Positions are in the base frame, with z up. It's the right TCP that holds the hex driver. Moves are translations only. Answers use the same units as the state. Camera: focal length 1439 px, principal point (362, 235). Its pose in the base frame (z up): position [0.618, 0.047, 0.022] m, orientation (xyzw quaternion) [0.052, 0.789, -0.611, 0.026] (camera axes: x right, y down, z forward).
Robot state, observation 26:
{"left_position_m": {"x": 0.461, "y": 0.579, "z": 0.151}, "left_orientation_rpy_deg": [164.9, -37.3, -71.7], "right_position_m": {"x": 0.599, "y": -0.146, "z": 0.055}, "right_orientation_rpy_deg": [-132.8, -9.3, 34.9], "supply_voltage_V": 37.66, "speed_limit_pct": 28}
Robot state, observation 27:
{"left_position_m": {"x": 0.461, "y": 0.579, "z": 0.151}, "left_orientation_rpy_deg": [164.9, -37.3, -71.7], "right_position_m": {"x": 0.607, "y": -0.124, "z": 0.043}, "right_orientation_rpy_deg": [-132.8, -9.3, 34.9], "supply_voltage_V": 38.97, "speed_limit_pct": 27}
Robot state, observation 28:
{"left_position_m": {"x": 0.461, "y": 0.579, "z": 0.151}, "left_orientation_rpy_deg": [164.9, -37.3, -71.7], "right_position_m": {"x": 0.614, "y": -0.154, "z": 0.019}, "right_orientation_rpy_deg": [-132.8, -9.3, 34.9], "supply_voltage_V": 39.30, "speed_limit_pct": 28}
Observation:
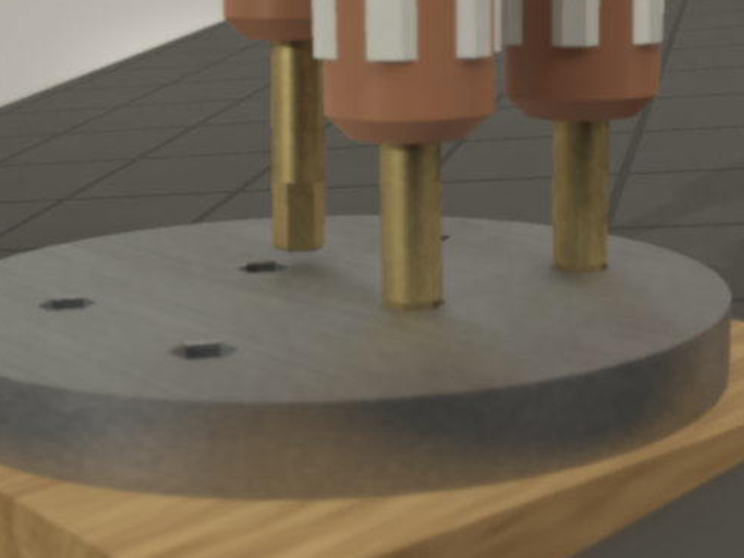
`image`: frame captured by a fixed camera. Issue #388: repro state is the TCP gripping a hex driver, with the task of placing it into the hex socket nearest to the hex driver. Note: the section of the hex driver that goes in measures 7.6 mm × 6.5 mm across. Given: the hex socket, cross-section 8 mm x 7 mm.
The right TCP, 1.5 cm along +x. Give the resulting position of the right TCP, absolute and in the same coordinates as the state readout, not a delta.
{"x": 0.629, "y": -0.154, "z": 0.019}
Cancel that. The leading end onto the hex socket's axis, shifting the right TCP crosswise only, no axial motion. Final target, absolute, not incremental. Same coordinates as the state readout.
{"x": 0.619, "y": -0.150, "z": 0.020}
